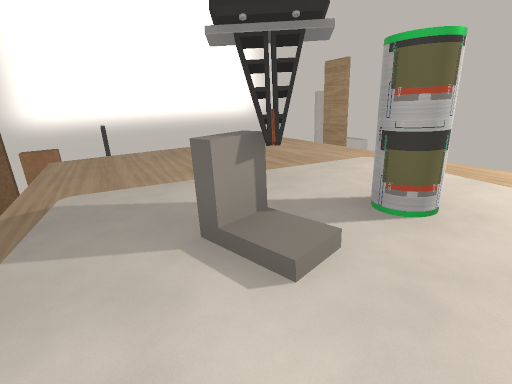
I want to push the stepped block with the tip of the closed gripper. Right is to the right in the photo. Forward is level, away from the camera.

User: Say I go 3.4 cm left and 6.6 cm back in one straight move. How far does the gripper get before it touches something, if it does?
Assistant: All the way
